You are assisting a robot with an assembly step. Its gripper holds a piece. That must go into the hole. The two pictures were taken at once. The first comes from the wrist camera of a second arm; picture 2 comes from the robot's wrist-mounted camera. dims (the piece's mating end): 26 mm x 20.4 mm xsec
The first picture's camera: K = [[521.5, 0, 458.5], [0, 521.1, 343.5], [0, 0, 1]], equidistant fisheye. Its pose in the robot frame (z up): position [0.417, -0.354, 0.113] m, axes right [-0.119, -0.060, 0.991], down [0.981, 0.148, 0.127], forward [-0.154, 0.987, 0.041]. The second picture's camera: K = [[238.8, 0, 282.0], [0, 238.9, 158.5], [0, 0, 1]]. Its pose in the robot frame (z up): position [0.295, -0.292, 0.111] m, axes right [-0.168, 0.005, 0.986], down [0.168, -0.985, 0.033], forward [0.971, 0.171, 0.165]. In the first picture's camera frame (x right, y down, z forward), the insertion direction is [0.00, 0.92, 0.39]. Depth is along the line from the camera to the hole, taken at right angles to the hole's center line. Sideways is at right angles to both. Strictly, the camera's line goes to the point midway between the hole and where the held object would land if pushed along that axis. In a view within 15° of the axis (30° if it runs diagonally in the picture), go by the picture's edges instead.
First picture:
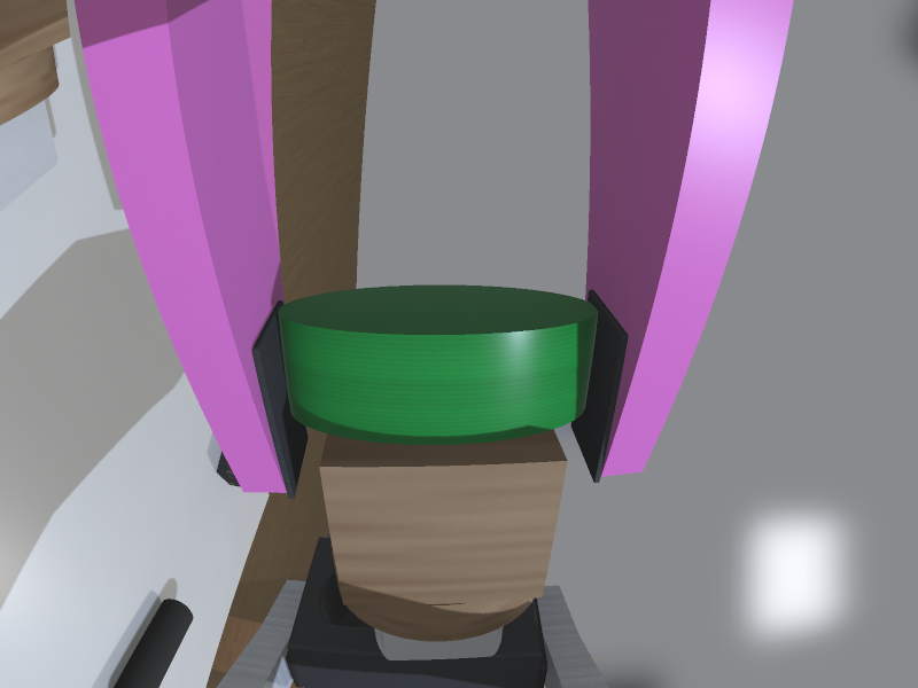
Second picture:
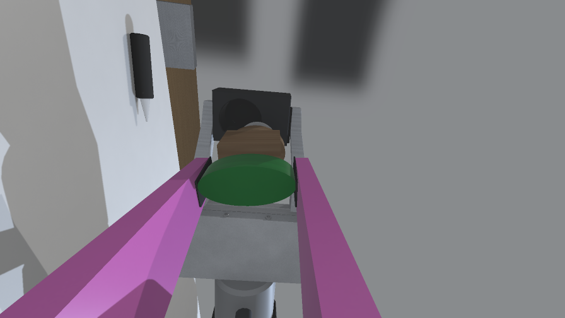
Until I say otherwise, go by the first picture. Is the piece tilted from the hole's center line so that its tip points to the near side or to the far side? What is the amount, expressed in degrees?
0°

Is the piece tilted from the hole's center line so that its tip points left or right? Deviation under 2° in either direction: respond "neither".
neither

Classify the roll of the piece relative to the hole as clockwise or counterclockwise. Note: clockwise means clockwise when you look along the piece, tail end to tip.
counterclockwise

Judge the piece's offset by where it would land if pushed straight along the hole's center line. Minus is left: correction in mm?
-10.9 mm

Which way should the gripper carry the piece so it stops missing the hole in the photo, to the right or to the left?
It should carry it to the left.

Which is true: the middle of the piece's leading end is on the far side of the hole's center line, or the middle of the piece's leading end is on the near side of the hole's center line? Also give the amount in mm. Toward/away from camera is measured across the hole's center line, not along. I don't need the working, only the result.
13.6 mm to the near side

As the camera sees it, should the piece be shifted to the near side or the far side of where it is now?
the far side
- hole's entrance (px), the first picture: [384, 596]
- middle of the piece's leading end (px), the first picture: [438, 631]
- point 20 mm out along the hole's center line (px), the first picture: [375, 535]
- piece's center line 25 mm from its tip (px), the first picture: [438, 551]
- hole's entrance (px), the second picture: [240, 120]
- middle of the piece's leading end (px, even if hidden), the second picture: [257, 139]
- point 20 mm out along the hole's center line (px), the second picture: [235, 127]
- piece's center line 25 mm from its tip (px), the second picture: [254, 151]
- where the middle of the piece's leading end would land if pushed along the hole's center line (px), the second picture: [257, 138]
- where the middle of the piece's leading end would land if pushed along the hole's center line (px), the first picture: [439, 639]
